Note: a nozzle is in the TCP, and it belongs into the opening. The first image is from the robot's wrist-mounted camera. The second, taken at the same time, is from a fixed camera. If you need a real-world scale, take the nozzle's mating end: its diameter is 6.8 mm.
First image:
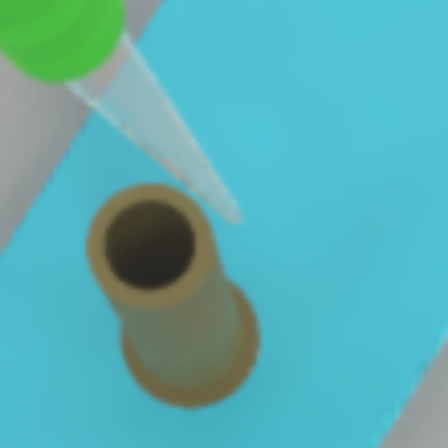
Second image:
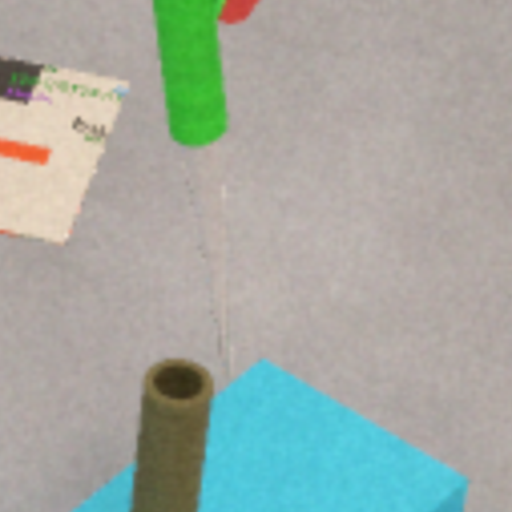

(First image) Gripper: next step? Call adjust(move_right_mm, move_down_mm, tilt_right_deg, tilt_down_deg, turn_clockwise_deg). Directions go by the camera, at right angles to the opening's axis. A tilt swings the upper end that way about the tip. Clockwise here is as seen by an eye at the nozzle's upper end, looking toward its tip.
adjust(-8.3, 1.9, 11, 5, 0)
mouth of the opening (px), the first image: (149, 245)
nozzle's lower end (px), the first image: (235, 217)
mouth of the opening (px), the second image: (178, 382)
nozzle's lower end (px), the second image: (228, 373)
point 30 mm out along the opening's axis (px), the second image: (194, 247)
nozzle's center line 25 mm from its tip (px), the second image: (213, 252)
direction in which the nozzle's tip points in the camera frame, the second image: [0.15, 0.70, 0.70]
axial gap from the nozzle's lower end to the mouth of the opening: 1 mm
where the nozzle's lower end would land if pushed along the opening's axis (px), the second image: (227, 380)
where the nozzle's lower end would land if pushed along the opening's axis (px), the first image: (236, 221)
